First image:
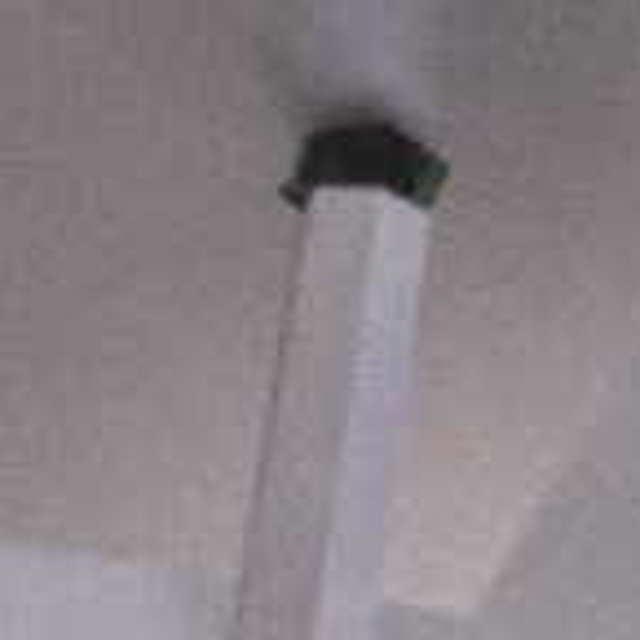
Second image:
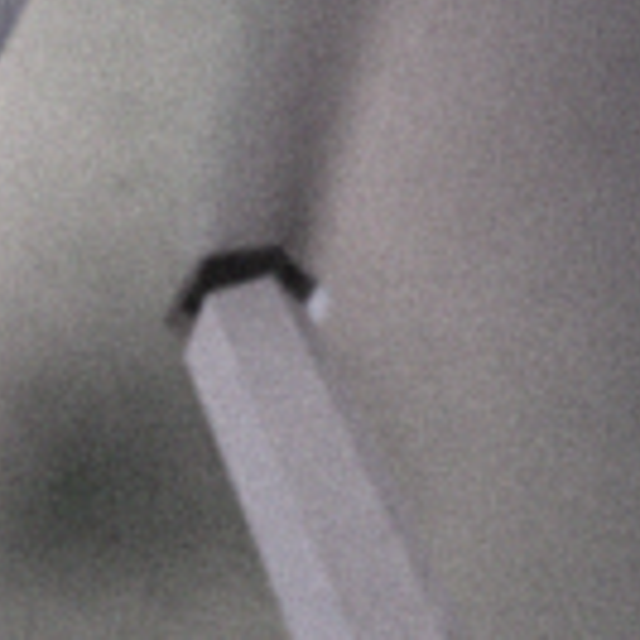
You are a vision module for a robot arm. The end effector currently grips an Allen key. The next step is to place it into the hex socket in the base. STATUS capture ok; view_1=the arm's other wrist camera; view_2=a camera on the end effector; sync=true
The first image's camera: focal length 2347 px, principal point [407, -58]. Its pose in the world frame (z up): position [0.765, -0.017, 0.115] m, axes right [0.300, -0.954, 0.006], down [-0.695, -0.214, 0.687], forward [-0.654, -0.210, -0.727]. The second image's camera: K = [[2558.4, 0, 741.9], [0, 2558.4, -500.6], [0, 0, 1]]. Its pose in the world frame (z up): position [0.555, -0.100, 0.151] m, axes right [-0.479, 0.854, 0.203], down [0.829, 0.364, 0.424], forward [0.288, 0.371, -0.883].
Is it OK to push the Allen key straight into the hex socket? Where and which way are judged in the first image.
Not yet. Swing the Allen key's tail end 8 deg right and 16 deg closer to the camera, pivoting on its tip. Then push it straight in.
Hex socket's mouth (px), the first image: [362, 179]
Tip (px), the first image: [365, 208]
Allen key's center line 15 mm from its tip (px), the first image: [328, 450]
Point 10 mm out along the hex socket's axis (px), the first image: [361, 312]
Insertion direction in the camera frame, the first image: [-0.01, -0.69, 0.73]
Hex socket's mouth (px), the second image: [249, 306]
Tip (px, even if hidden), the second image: [247, 331]
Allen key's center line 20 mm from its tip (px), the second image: [319, 496]
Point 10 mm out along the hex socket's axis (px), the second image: [254, 421]
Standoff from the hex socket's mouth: 2 mm
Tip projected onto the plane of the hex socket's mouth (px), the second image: [246, 306]
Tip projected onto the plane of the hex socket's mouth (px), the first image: [366, 179]

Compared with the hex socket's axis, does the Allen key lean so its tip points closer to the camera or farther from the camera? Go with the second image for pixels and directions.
Farther

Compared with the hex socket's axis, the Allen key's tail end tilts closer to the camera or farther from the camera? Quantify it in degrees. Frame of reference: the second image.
15 deg closer
